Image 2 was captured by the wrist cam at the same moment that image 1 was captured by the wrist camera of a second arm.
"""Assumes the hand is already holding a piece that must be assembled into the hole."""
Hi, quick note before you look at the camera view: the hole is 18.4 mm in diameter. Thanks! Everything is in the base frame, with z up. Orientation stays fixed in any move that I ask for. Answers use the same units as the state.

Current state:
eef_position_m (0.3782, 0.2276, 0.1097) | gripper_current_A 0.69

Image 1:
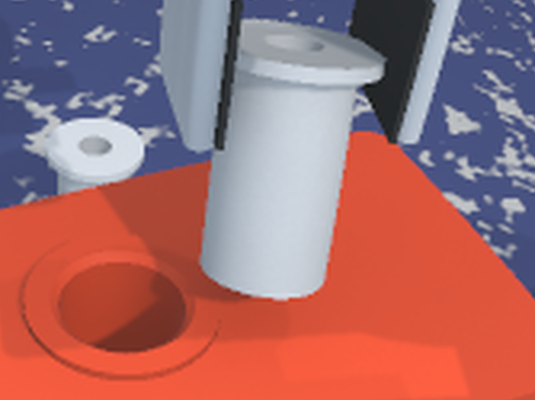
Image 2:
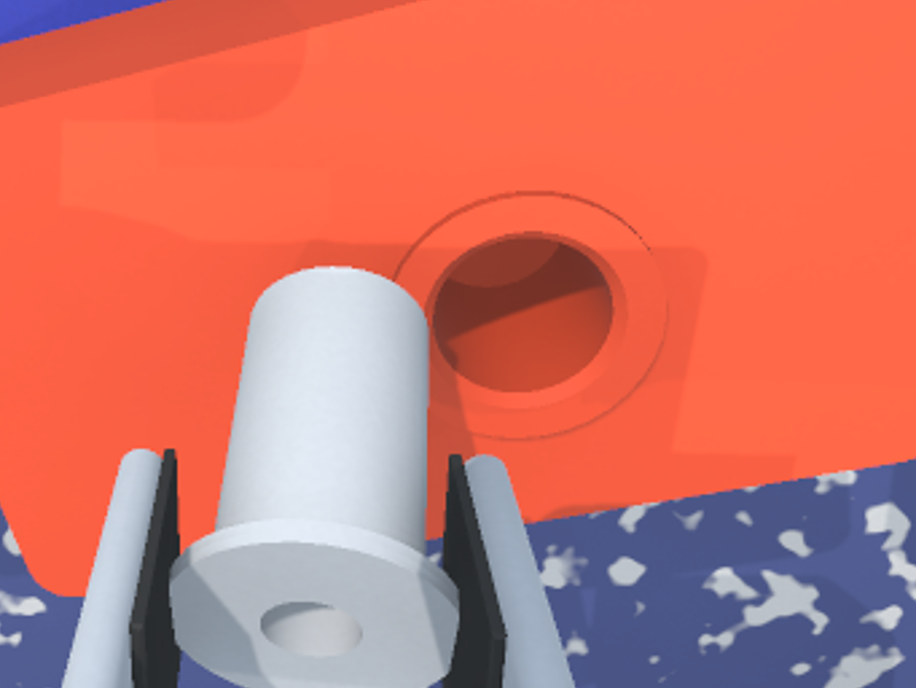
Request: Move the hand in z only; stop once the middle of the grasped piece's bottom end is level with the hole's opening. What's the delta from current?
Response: (0.0000, 0.0000, -0.0065)
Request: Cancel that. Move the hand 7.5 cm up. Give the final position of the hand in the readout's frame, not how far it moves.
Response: (0.3782, 0.2276, 0.1847)
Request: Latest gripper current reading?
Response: 0.69 A
